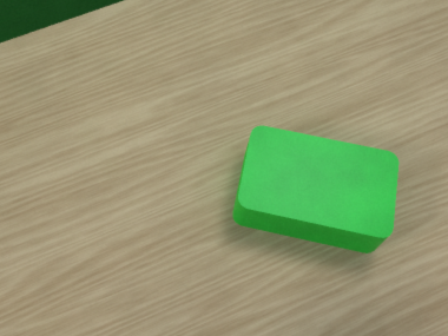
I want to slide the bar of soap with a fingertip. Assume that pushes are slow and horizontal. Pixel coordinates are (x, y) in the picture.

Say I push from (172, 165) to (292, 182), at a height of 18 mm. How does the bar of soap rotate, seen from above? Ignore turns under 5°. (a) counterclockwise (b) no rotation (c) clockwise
b
